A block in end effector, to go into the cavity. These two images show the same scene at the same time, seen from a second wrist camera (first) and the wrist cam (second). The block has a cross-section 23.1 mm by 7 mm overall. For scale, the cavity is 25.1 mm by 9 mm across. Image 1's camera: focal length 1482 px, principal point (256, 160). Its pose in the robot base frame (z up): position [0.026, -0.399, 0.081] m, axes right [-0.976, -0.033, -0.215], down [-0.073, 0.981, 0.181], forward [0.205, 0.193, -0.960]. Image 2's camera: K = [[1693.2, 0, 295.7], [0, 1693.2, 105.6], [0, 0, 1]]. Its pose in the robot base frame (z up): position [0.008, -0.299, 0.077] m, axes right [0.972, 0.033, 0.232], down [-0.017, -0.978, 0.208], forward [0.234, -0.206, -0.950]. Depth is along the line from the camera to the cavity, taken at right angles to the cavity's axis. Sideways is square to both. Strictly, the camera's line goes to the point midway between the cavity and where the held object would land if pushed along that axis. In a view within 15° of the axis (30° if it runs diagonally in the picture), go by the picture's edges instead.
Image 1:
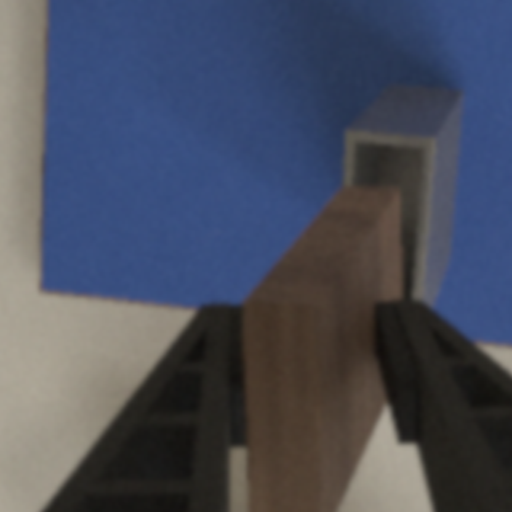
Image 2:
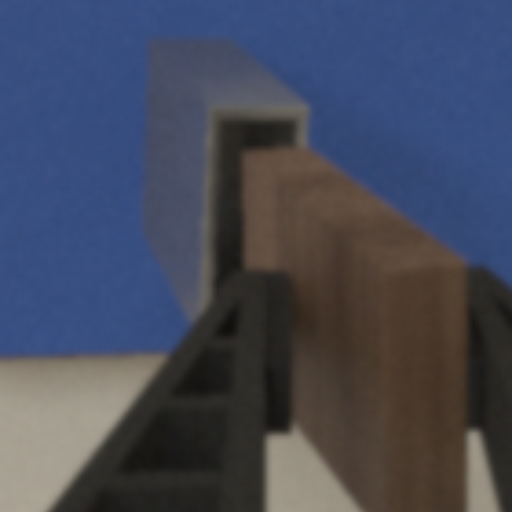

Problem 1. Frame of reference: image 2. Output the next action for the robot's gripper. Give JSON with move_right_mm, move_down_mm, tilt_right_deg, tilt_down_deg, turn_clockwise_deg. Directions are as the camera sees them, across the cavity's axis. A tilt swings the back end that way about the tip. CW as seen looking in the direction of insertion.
{"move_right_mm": 0.9, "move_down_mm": 1.2, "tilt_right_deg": -2, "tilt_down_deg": 2, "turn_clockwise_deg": 4}
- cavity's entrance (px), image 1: (382, 238)
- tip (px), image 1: (372, 279)
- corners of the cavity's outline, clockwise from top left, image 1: (355, 141), (424, 147), (410, 334), (342, 326)
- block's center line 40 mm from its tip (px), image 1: (297, 400)
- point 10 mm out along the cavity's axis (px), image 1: (372, 257)
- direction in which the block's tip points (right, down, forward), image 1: [0.25, -0.21, 0.94]
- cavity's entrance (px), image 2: (253, 224)
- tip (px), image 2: (277, 255)
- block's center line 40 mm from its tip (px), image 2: (401, 379)
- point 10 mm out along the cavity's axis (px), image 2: (273, 249)
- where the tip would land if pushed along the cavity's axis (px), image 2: (246, 214)
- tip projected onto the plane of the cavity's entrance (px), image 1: (389, 248)
